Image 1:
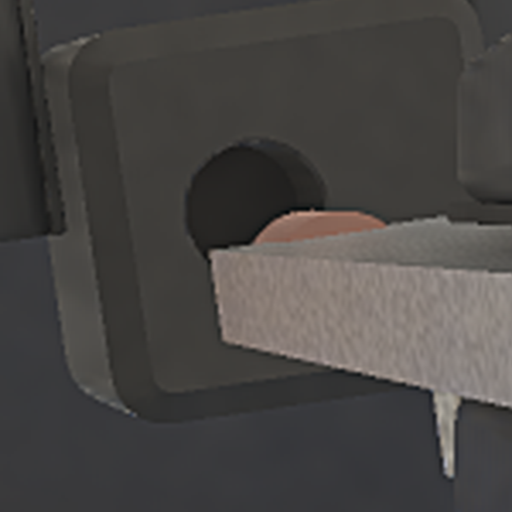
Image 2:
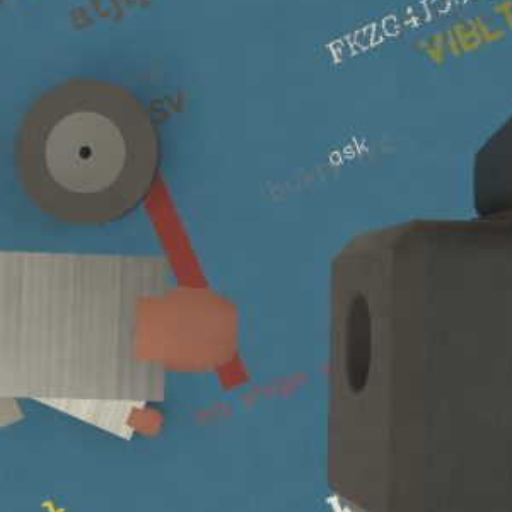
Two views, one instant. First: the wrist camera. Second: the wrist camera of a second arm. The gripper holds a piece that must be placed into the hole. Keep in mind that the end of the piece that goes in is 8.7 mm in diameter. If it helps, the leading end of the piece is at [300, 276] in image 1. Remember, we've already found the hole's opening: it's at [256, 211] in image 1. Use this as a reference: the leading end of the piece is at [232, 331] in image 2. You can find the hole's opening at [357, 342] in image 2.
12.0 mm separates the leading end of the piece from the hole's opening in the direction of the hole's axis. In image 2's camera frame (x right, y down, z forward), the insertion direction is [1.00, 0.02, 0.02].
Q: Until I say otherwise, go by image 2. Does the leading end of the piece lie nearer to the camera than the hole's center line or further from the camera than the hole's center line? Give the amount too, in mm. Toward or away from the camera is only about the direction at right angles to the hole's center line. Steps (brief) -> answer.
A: Image 2: leading end at [232, 331], hole at [357, 342]
Image 1: leading end at [300, 276], hole at [256, 211]
Let g be the gap along the axis, d the offset away from image 2's camera, and s the offset downward in image 2
s ≈ -0.9 mm
In image 2 it looks 12.6 mm out along the axis: 0.97 g + 0.25 d = 12.6
In image 1 it looks 4.1 mm across the axis (down is positive): 0.98 d - 0.2 s = 4.1
Solving: g = 12.0 mm, d = 4.0 mm
Answer: further, 4.0 mm
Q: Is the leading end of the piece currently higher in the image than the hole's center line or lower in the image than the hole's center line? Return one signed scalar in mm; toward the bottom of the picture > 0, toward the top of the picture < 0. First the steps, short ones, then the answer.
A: Leading end at [232, 331], hole at [357, 342]
Gap along the axis ≈ 12.0 mm
Pushed straight in, it lands at [347, 333]
Its miss has a component of 8.9 px toward the top of the picture
Scale that way ≈ 9.84 px/mm
Offset = 8.9 / 9.84 = 0.9 mm
Answer: -0.9
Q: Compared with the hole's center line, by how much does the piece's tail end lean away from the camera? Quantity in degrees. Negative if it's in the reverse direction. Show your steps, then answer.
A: If it were straight, the piece would be seen about 81° from end-on
It's seen about 80° from end-on
Its tail end leans 81 - 80 = 1° nearer to the camera, so its leading end points further from the camera
Answer: -1
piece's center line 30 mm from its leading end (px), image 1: [448, 291]
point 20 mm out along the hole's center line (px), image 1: [341, 215]
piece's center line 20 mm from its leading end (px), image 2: [37, 325]
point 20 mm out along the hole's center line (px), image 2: [157, 339]
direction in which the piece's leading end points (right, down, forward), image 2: [1.00, 0.03, 0.04]
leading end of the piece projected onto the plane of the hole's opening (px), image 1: [252, 269]
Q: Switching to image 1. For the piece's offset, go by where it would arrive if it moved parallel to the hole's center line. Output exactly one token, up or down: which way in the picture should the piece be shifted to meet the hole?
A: up
